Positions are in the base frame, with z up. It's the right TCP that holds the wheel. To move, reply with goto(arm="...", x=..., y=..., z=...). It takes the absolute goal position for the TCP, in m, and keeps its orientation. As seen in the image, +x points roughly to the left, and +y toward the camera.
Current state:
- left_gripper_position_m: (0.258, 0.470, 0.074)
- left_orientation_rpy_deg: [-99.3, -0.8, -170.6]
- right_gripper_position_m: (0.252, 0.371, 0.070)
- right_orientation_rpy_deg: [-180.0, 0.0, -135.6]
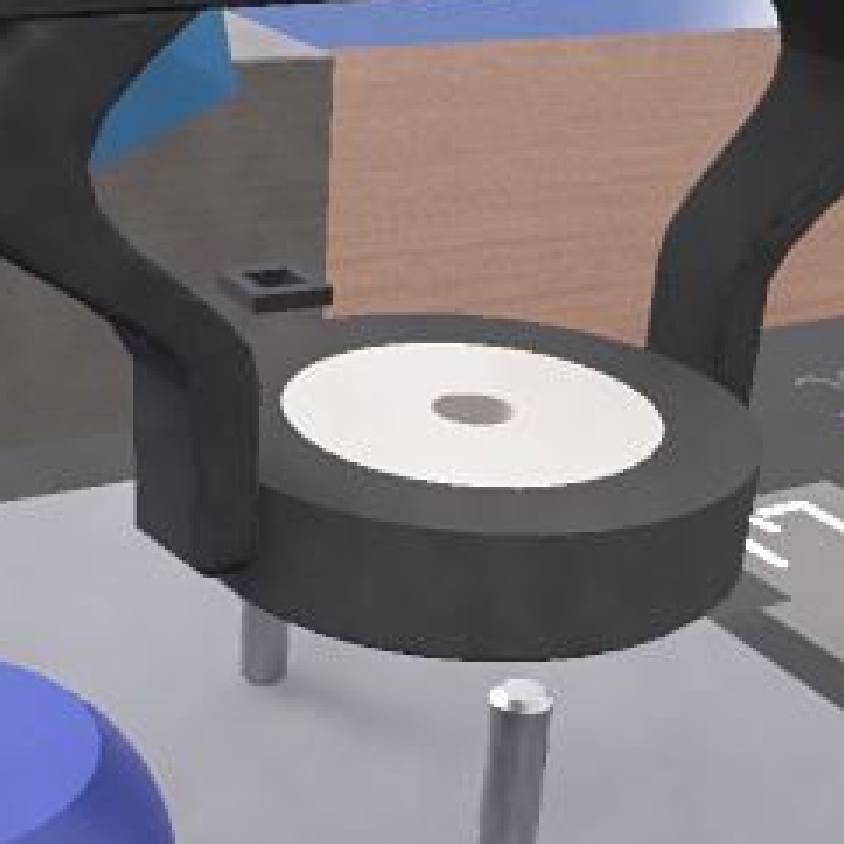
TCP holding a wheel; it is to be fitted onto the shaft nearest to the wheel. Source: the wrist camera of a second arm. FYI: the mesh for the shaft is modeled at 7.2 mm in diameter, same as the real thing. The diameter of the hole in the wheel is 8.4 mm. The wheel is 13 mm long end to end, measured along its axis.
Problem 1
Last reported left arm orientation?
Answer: [-99.3, -0.8, -170.6]

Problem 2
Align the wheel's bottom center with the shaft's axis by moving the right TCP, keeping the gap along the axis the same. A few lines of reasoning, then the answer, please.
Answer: Now at (0.252, 0.371, 0.070)
Move by (-0.008, -0.007, 0.000)
x: 0.252 - 0.008 = 0.244
y: 0.371 - 0.007 = 0.364
z: 0.070 + 0.000 = 0.070
Answer: goto(arm="right", x=0.244, y=0.364, z=0.070)
